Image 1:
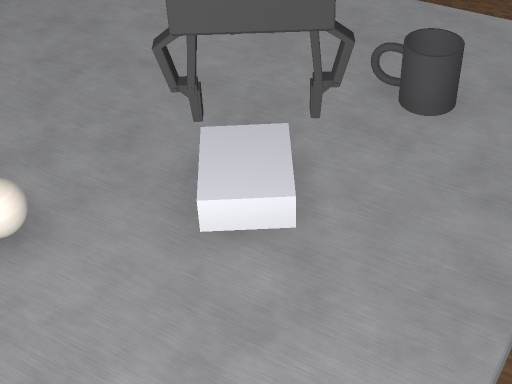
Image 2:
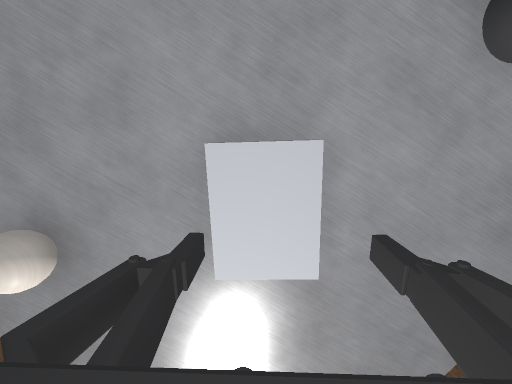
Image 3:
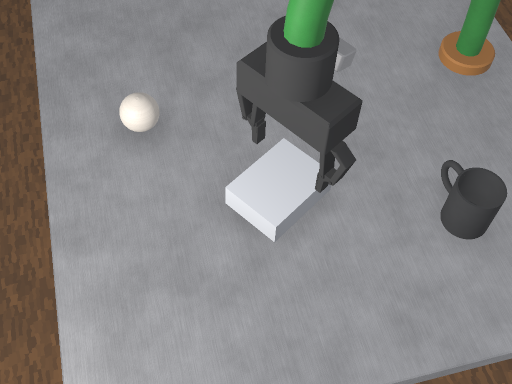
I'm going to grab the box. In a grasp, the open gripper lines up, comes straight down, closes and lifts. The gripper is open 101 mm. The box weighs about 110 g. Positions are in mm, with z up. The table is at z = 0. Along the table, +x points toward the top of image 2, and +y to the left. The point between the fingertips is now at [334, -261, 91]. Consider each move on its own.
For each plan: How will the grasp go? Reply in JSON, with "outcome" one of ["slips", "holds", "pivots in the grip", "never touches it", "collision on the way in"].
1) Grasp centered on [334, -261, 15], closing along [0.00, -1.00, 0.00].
{"outcome": "collision on the way in"}
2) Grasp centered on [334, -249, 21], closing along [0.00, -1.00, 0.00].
{"outcome": "holds"}
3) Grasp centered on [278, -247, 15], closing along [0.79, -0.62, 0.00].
{"outcome": "collision on the way in"}
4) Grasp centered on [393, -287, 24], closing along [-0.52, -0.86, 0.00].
{"outcome": "slips"}
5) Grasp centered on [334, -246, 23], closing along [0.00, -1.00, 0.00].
{"outcome": "holds"}
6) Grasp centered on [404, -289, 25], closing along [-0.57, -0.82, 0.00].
{"outcome": "slips"}
